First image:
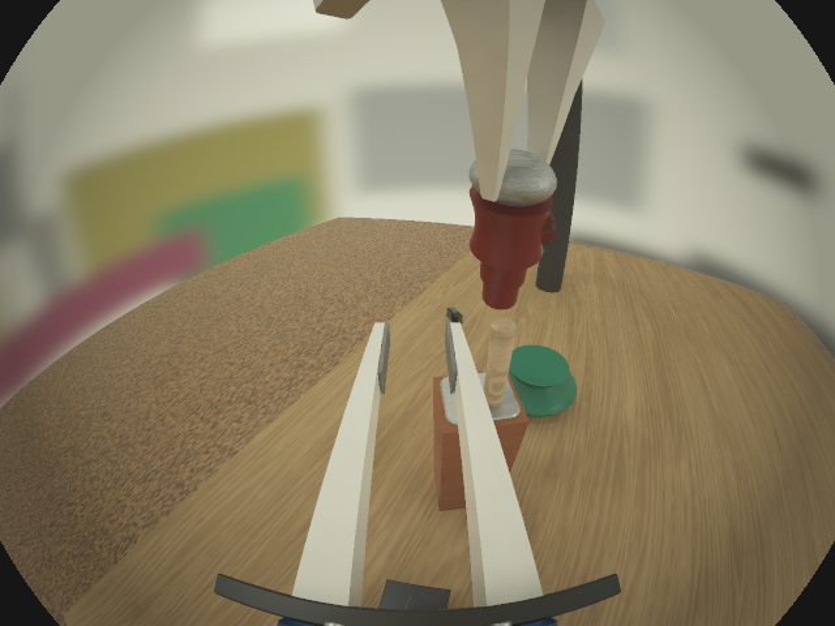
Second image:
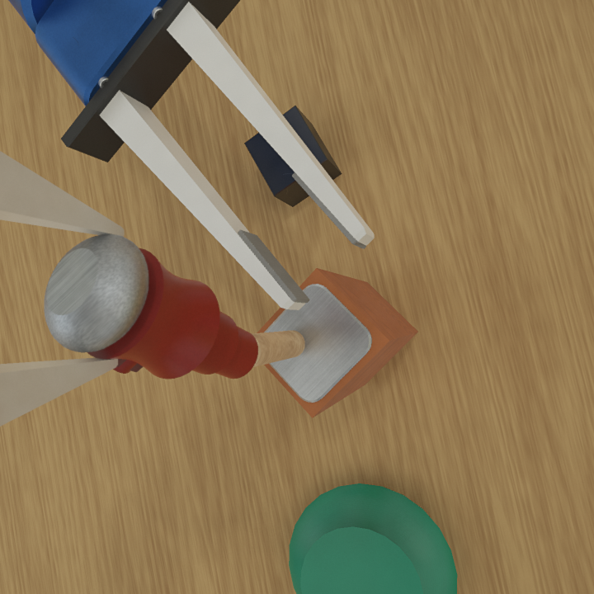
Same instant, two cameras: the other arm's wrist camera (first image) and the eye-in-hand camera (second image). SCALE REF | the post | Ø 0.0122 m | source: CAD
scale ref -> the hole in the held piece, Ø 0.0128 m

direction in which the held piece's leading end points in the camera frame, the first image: [0.11, 0.63, 0.77]

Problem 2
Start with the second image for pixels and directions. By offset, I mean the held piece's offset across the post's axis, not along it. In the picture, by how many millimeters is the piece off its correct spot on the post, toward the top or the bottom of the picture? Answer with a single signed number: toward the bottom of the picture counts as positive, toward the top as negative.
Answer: +1 mm

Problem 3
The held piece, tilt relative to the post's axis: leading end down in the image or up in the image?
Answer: down

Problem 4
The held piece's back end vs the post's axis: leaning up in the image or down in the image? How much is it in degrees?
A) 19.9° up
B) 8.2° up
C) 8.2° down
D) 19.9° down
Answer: A

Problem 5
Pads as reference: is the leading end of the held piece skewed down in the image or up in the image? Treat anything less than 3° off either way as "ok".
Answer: down
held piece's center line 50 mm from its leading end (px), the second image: x=126, y=305
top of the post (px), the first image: x=504, y=322
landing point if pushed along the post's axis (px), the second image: x=253, y=351

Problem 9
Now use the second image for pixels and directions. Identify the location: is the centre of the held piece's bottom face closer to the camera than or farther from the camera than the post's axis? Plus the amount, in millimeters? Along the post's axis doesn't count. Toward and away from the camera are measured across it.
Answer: closer, 4 mm
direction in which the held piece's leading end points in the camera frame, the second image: [0.47, 0.34, 0.81]

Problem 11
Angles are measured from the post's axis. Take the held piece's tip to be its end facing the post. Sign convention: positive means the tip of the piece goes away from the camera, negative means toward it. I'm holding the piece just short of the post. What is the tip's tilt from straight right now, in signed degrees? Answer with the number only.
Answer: -7.6
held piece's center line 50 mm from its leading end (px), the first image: x=510, y=201
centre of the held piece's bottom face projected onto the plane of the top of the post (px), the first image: x=497, y=320
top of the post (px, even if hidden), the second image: x=243, y=351
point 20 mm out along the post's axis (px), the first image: x=508, y=284
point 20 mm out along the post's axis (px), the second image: x=217, y=356
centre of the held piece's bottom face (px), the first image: x=499, y=296
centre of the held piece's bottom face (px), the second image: x=237, y=354
